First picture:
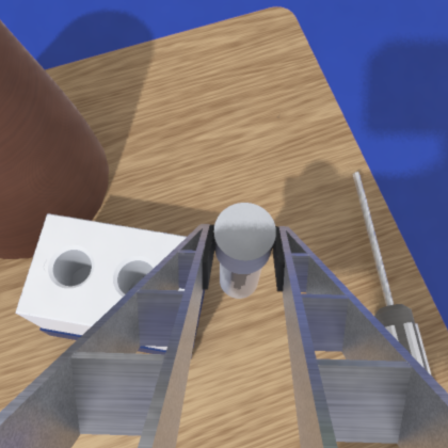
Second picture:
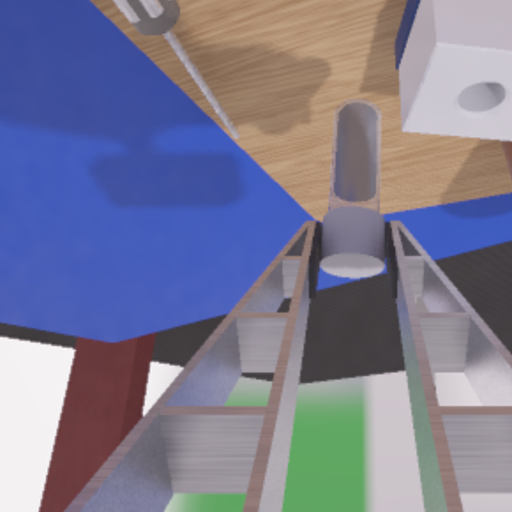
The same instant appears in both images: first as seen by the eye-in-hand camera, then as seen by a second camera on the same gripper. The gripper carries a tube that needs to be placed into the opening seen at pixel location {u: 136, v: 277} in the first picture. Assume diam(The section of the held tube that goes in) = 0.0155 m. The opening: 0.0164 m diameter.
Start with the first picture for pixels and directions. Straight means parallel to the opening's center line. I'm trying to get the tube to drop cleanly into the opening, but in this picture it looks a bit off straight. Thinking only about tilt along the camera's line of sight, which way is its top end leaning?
Toward the camera
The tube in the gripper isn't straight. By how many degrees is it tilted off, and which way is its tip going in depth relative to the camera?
2.1°, tip away from the camera
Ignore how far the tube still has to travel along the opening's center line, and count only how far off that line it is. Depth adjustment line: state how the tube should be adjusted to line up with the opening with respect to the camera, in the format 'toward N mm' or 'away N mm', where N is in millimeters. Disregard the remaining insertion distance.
away 17 mm
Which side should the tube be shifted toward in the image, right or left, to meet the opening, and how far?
Left, 39 mm
